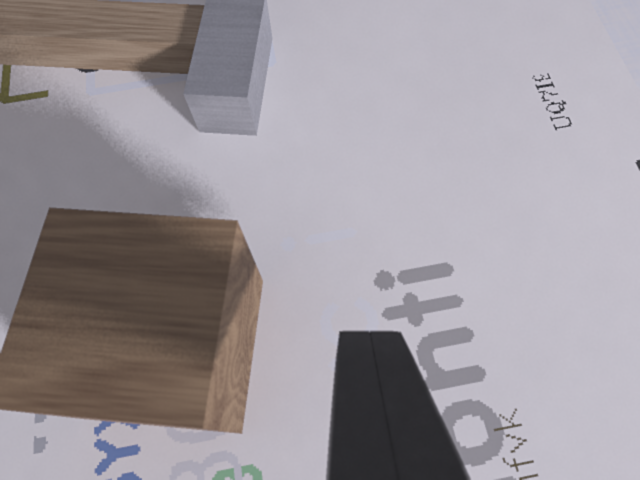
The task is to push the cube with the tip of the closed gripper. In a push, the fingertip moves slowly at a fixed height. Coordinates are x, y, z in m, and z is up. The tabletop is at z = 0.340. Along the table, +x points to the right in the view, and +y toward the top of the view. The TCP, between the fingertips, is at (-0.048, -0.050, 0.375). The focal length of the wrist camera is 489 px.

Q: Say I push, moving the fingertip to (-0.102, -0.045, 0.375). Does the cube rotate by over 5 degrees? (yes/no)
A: no

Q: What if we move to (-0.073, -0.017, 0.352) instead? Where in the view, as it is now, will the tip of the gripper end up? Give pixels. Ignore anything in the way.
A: (277, 245)

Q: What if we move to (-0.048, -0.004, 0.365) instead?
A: (360, 185)

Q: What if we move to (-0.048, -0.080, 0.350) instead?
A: (367, 475)

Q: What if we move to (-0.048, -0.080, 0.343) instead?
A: (365, 476)

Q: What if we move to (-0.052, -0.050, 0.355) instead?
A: (352, 353)

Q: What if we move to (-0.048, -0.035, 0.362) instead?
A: (363, 292)
